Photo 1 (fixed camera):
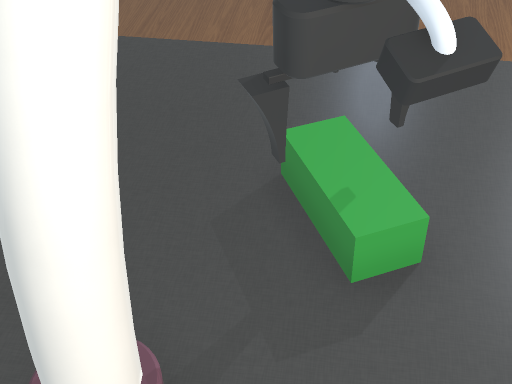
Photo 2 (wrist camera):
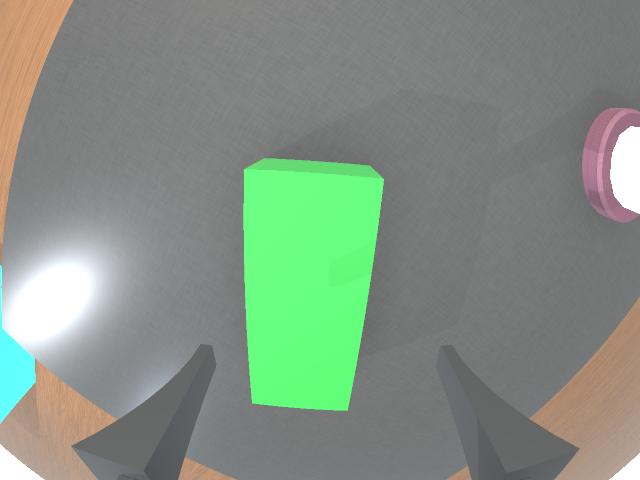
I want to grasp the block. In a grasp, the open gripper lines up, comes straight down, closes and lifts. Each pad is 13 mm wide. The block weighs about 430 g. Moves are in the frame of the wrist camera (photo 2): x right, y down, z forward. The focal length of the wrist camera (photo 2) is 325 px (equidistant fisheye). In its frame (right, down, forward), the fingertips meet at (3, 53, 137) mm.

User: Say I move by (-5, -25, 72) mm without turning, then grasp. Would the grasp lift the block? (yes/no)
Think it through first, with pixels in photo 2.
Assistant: Open fingertips: (239, 282) and (395, 283)
Their height above the table: 7 mm
Way in: clear.
The fingers overlap it by 43 mm from their tips.
Width at the pads: 63 mm
Once gripped, the pads press on it head-on.
Weight: about 430 g
Center of mass: (307, 293), 3 mm horizontally from the middle of where it's gripped
The pads can hold that.
Answer: yes

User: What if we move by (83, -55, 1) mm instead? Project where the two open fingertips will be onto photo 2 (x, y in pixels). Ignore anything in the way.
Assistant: (398, 236) and (575, 236)

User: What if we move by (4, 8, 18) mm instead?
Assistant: (232, 358) and (431, 358)

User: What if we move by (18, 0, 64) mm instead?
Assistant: (272, 322) and (430, 320)

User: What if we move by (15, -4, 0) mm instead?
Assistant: (244, 348) and (467, 344)

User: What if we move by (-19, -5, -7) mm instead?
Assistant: (170, 345) and (403, 352)

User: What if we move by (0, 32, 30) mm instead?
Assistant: (234, 389) and (414, 390)

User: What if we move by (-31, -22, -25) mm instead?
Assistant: (124, 315) and (385, 326)
